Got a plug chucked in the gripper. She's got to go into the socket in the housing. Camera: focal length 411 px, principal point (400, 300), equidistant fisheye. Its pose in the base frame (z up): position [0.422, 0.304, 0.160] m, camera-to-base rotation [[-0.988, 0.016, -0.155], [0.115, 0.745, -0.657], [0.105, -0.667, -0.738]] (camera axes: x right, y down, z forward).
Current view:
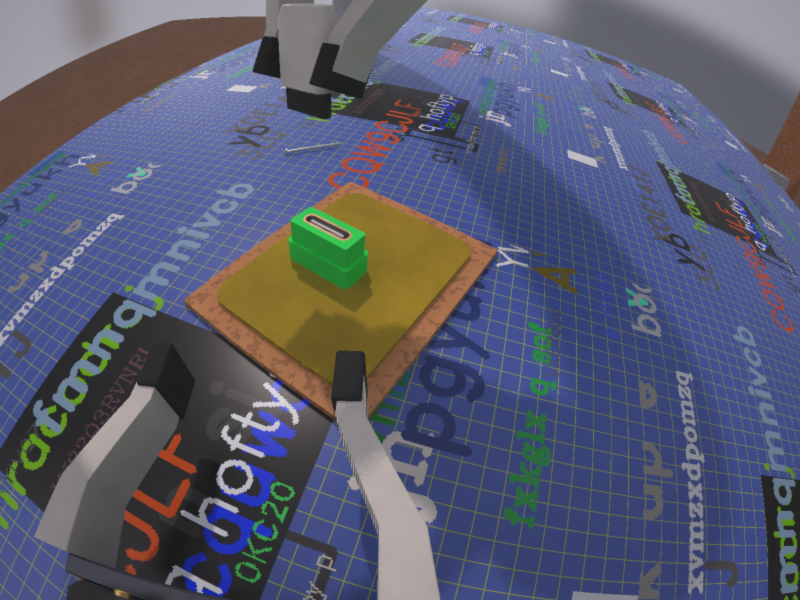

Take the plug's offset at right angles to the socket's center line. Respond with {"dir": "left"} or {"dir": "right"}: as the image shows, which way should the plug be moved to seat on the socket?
{"dir": "right"}
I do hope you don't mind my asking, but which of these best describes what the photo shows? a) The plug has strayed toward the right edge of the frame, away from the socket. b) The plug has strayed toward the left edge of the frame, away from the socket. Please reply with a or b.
b
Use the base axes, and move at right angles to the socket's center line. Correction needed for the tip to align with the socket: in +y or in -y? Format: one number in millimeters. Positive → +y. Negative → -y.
7.4
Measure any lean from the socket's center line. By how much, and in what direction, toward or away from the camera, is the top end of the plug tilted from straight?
3° away from the camera
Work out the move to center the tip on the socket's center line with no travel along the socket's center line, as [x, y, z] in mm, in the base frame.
[-8.4, 7.4, 0.0]
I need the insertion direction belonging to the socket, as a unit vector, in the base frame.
[0.00, 0.00, -1.00]
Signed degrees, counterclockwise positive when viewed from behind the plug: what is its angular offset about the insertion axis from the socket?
-5
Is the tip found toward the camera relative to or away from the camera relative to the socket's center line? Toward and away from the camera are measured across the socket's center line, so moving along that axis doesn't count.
away
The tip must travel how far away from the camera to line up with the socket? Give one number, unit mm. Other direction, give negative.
-7.8
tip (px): (308, 112)
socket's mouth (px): (327, 226)
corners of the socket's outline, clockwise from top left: (303, 219), (311, 214), (351, 234), (344, 240)
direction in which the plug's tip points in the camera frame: [-0.07, 0.70, 0.71]
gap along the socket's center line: 58.4 mm
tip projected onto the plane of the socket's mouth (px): (311, 218)
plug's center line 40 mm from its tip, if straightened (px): (309, 23)
